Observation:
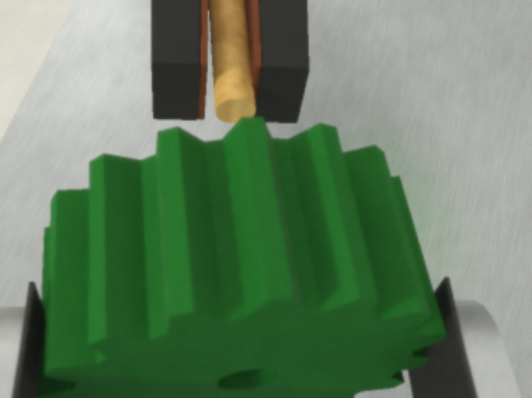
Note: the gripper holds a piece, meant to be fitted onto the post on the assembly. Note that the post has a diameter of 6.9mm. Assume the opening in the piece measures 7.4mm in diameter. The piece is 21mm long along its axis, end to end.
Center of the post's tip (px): [235, 111]
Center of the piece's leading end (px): [228, 222]
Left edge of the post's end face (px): [215, 113]
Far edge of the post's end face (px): [236, 123]
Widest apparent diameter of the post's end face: 40 px
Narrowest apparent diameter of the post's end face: 24 px
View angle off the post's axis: 52.8°
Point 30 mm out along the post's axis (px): [249, 275]
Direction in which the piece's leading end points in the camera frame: [-0.14, -0.80, 0.59]
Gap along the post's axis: 26.2 mm
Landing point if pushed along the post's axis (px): [218, 77]
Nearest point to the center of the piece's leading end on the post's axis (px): [247, 251]
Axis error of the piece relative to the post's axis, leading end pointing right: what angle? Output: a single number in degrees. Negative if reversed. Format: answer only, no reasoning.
-2.8
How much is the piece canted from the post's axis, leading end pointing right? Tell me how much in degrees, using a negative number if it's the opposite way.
-2.8
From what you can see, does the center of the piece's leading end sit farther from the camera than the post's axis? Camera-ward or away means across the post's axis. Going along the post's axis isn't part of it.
No
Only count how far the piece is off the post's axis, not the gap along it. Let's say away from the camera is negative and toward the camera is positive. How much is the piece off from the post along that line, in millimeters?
+9.4 mm
